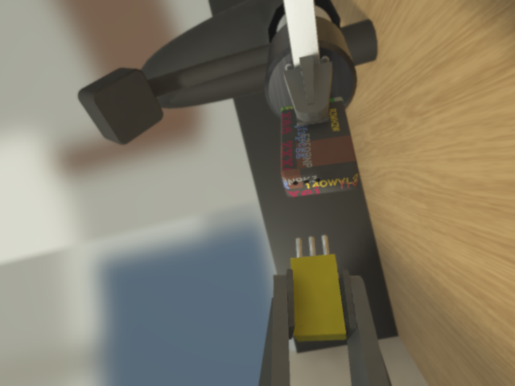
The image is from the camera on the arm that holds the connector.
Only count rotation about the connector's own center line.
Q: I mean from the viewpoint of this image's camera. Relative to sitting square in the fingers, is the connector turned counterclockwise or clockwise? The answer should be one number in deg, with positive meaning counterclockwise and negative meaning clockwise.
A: 12.9
